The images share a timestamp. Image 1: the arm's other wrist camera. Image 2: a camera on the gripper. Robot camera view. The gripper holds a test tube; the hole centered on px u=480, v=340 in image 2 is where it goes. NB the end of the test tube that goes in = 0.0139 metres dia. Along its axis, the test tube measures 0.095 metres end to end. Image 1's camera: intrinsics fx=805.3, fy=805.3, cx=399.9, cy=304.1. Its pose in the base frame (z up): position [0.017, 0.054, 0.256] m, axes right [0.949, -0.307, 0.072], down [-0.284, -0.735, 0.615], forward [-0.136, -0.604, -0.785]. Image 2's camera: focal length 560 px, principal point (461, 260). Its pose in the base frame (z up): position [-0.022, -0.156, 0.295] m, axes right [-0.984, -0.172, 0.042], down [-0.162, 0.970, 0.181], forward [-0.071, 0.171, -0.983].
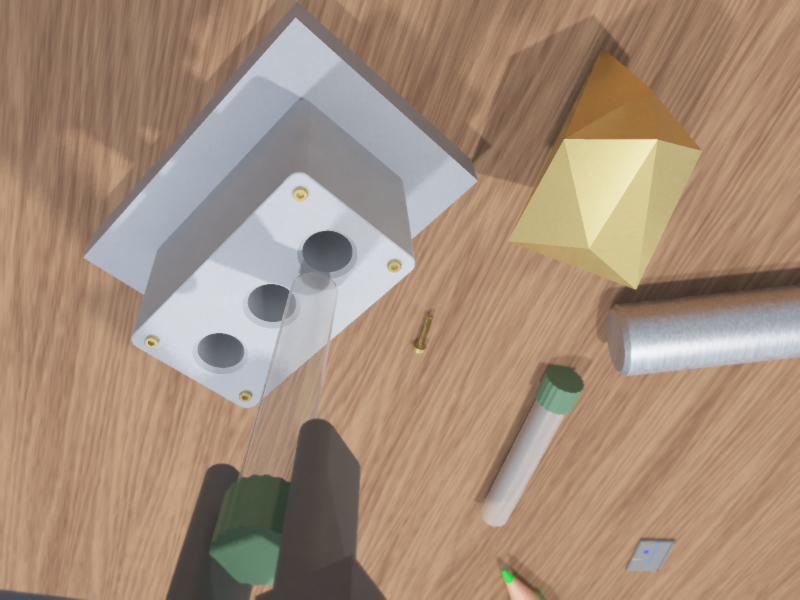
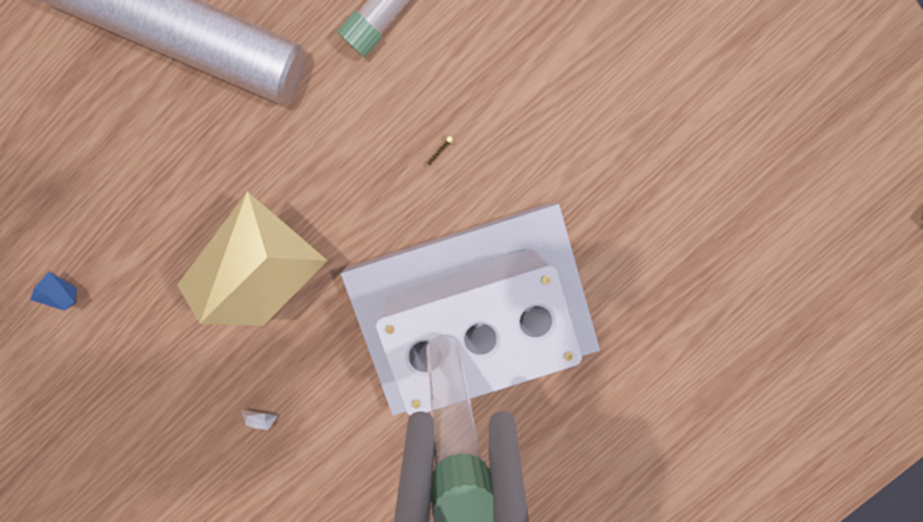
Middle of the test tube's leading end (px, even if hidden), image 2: (442, 349)
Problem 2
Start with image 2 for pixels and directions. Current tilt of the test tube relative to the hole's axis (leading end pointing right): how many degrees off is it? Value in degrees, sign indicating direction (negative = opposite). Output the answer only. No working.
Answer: -2
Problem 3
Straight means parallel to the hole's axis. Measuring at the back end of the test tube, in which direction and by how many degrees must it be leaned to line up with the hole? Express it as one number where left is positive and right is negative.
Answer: +2°
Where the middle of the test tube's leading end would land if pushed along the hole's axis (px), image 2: (442, 345)
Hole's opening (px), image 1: (271, 306)
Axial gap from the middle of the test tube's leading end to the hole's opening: 6 mm
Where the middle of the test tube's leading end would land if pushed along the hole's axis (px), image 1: (315, 279)
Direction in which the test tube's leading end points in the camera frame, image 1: [0.03, -0.55, 0.84]
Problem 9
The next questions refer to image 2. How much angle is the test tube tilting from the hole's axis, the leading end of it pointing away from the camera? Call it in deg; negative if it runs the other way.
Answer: -7
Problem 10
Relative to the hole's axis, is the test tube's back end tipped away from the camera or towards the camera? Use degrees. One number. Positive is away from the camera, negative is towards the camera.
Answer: +7
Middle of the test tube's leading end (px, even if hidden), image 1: (314, 290)
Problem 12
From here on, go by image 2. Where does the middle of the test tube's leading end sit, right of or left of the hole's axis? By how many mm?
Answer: Left, 17 mm
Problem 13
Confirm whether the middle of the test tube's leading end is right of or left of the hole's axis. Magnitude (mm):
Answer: Left, 17 mm
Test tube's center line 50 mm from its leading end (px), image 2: (452, 415)
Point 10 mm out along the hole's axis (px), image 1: (269, 327)
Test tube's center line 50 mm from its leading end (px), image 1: (289, 402)
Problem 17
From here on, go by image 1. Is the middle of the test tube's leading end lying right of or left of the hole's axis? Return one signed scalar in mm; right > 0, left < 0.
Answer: +12
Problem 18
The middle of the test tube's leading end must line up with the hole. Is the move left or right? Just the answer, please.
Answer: Left
